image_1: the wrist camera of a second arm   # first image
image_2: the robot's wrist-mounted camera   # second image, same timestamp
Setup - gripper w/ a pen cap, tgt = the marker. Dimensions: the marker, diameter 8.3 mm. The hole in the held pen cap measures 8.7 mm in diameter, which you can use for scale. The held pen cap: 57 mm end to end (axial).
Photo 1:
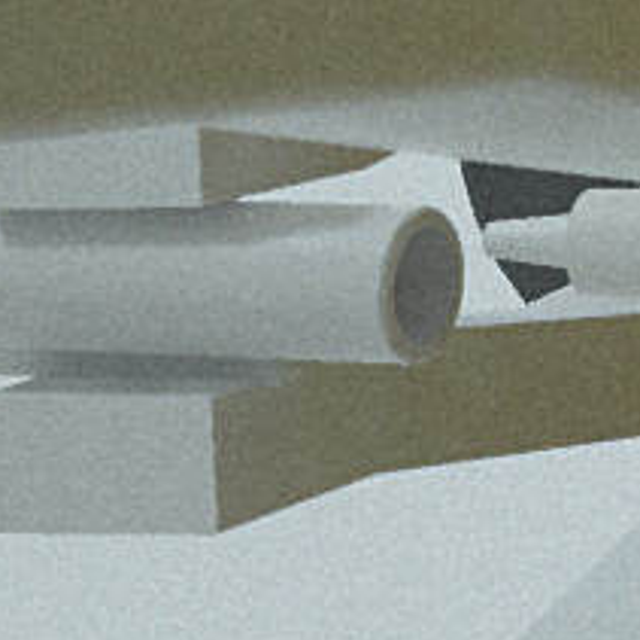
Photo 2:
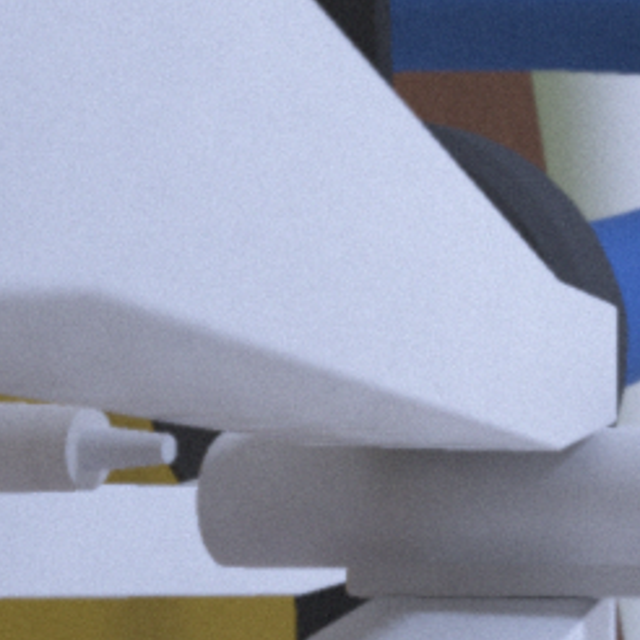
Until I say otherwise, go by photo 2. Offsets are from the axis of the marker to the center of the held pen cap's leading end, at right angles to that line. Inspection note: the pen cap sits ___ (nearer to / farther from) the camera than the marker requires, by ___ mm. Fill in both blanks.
Nearer to, 2.2 mm
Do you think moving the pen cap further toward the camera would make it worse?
Yes
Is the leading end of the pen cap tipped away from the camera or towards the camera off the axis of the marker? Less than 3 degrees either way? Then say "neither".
neither
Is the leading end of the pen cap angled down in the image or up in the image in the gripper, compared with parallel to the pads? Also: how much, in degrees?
down, 2 degrees
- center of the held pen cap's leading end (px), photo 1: [426, 284]
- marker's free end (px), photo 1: [491, 239]
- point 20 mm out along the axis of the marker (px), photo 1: [232, 233]
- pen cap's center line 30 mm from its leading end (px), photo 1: [48, 271]
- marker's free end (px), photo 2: [168, 449]
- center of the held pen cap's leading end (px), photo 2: [227, 499]
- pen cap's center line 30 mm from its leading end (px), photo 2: [576, 498]
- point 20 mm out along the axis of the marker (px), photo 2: [389, 450]
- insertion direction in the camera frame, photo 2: [-0.98, 0.00, 0.18]
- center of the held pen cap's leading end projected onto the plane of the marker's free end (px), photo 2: [154, 498]
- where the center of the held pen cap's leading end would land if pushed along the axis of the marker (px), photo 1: [511, 286]
